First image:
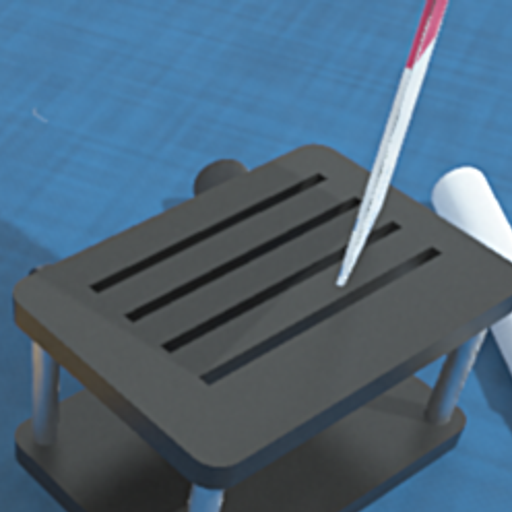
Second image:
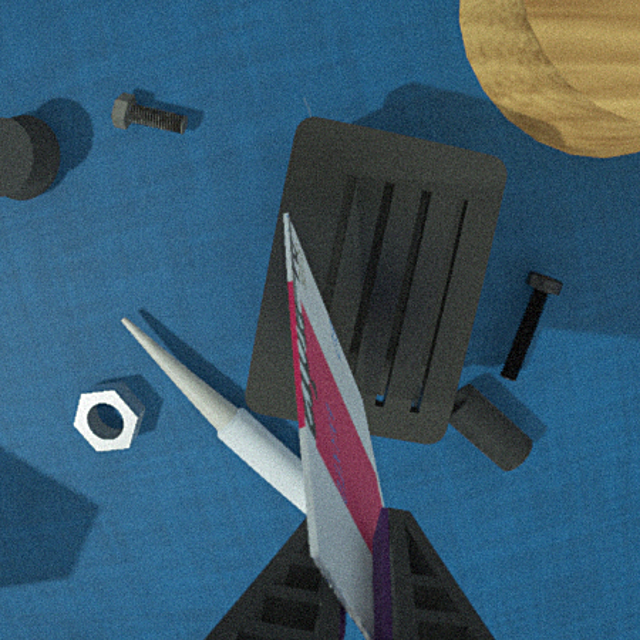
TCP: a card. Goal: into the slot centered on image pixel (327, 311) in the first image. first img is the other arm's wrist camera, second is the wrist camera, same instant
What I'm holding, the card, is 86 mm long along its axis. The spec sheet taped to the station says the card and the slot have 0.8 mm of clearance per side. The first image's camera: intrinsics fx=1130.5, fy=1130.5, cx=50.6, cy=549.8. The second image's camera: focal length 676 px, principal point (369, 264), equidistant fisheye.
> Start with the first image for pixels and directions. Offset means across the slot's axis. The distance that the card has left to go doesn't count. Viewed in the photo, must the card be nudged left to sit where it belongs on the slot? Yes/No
Yes
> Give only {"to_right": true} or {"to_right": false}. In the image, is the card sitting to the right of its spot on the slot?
{"to_right": true}
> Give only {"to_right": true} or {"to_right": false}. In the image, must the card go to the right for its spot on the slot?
{"to_right": false}
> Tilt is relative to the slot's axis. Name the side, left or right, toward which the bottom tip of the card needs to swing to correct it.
right
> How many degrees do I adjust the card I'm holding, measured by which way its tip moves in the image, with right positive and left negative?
2°
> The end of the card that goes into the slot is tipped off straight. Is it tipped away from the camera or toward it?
toward
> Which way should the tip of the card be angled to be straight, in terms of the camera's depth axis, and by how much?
Away from the camera, 21°
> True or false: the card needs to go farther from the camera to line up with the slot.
False
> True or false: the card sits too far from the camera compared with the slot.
True
